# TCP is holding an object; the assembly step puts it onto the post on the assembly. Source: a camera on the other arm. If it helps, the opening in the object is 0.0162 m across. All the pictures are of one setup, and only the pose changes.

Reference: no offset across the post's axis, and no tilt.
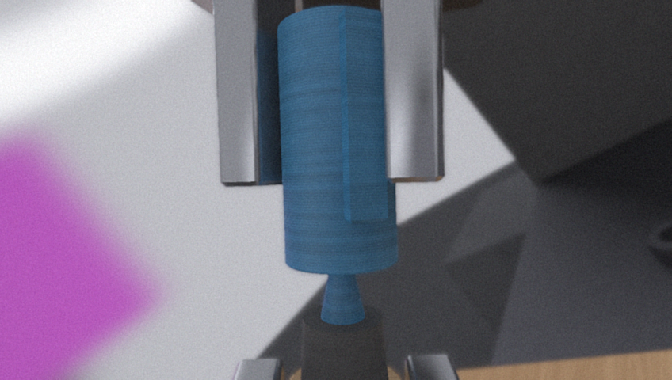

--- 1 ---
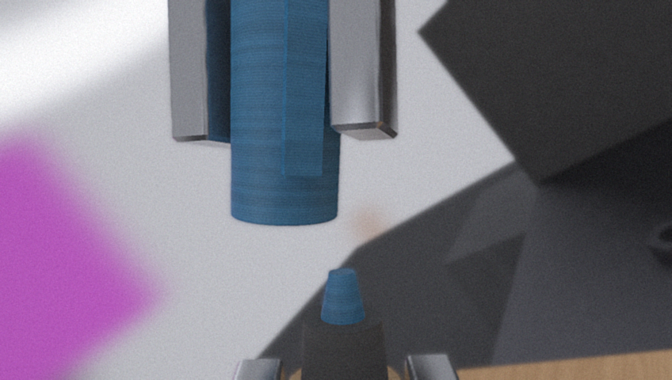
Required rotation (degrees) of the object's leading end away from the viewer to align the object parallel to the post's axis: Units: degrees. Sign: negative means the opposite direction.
-6
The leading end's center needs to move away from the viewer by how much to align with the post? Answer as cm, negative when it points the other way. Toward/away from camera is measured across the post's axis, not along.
-0.5
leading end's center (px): [285, 214]

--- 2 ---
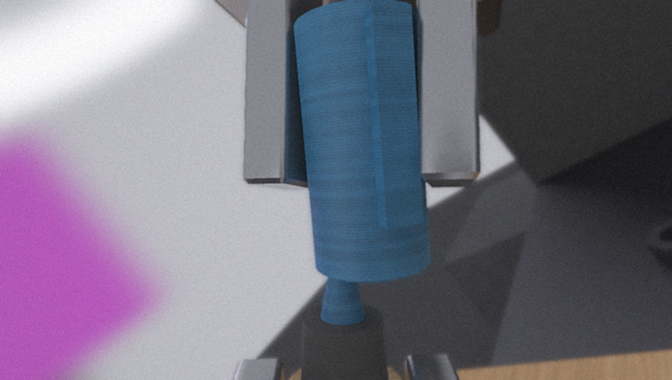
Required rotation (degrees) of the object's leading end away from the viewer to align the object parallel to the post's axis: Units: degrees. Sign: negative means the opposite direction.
-4
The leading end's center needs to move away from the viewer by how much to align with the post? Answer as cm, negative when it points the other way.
0.1
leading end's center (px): [371, 262]

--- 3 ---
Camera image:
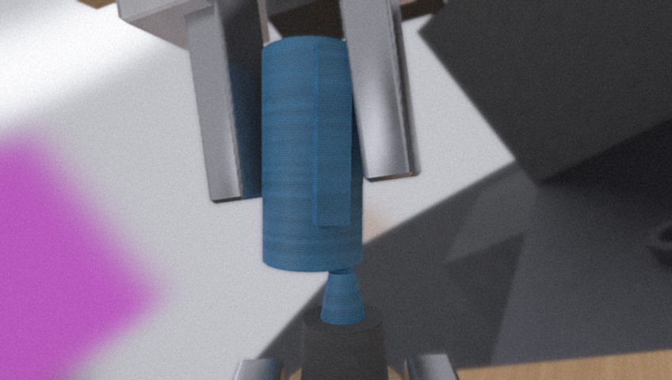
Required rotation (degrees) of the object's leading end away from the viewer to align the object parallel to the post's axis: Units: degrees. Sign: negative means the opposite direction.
-1
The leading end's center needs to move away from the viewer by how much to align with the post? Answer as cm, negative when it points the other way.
-0.8
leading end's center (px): [312, 259]

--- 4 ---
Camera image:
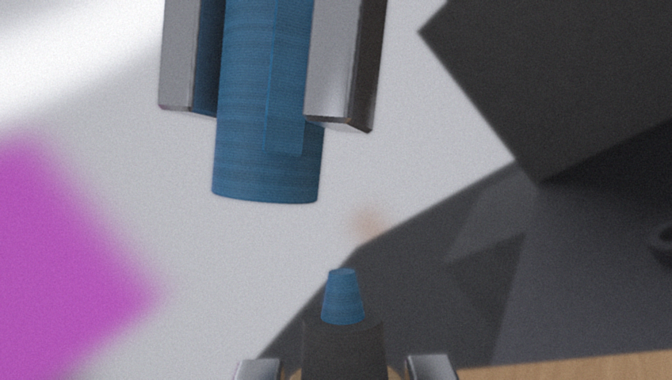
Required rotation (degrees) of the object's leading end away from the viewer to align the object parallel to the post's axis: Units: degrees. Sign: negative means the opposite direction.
-3
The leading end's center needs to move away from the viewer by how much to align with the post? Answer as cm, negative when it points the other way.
-0.6
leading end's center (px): [265, 196]

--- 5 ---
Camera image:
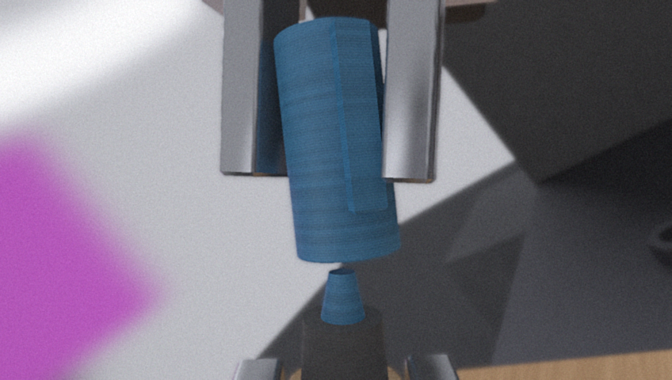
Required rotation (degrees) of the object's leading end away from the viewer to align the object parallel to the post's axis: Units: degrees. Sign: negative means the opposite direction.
0
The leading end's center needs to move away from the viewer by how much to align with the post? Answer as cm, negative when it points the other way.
-0.5
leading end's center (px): [348, 250]

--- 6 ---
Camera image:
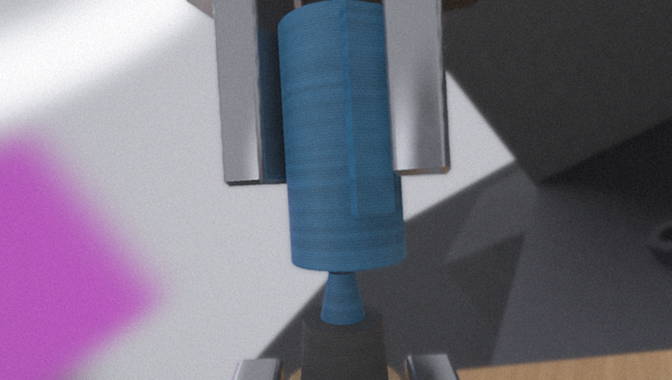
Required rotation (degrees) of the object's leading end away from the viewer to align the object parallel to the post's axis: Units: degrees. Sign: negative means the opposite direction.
1
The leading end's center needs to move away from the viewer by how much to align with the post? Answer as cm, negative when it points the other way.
0.1
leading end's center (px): [348, 258]

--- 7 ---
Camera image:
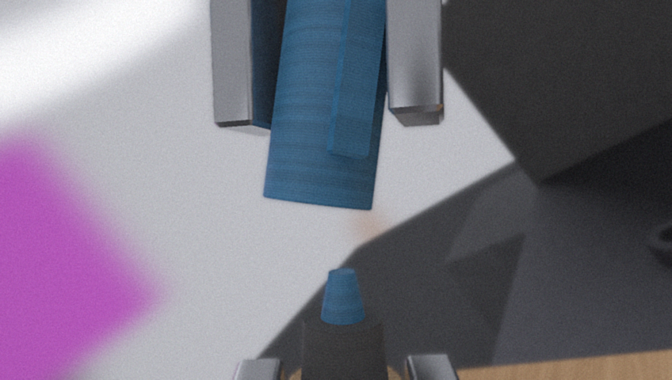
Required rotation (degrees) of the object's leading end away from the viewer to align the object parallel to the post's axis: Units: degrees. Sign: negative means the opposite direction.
3
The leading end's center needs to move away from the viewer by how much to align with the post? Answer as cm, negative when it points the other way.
-0.2
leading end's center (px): [317, 203]
